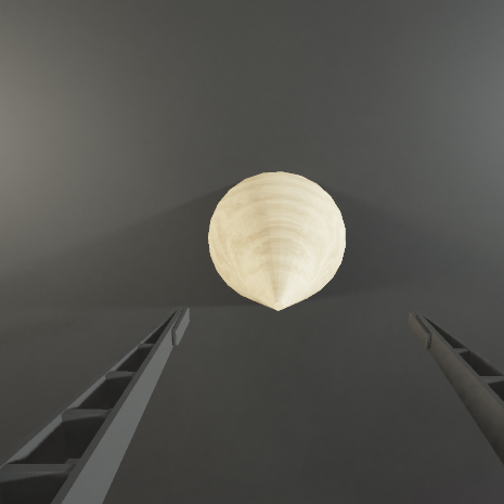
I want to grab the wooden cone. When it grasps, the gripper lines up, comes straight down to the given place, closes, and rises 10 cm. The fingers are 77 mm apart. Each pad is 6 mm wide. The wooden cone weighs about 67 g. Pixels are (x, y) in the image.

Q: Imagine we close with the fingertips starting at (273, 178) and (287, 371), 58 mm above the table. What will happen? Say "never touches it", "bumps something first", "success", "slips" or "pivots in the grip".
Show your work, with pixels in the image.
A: Way in: clear.
The fingers overlap it by 22 mm from their tips.
Width at the pads: 21 mm
Once gripped, the pads press on it about 25° from head-on.
Weight: about 67 g
Center of mass: (277, 253), 1 mm horizontally from the middle of where it's gripped
The pads can hold that.
Answer: success
